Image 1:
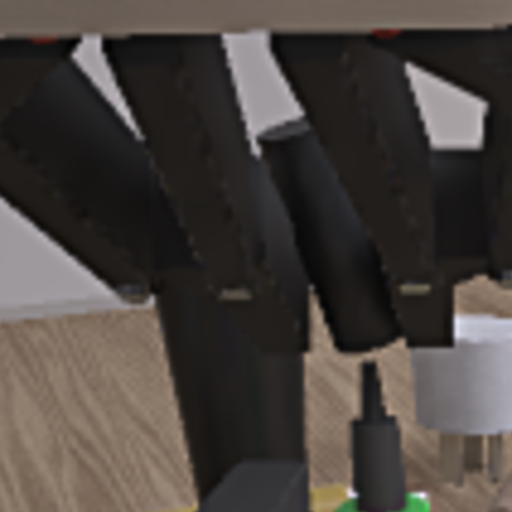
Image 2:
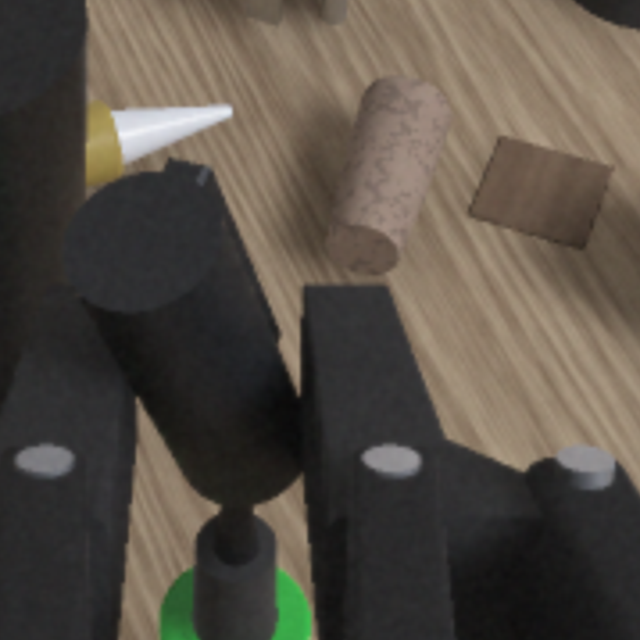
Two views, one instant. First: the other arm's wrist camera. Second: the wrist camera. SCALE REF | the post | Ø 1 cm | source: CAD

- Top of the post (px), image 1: (368, 361)
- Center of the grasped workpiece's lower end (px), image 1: (373, 338)
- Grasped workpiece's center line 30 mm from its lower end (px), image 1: (315, 180)
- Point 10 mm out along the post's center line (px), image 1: (363, 307)
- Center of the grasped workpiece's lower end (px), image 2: (245, 445)
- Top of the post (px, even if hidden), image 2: (237, 491)
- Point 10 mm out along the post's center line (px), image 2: (237, 438)
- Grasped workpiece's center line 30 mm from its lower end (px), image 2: (170, 297)
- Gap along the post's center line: 3.3 mm
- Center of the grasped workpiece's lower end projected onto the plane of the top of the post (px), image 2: (245, 463)
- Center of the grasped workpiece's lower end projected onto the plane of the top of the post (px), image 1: (374, 356)

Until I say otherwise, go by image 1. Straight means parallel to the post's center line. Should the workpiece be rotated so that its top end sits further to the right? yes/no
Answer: yes

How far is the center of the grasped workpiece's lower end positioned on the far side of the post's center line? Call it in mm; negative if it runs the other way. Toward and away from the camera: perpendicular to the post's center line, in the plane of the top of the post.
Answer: 3.4

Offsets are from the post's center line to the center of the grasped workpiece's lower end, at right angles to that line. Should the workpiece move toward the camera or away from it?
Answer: toward

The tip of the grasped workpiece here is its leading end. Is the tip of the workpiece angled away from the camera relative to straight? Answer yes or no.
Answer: yes

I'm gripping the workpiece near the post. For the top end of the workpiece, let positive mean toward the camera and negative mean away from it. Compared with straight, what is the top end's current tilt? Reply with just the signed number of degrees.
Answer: 5.0

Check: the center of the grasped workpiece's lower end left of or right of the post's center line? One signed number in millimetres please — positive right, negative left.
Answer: 1.2
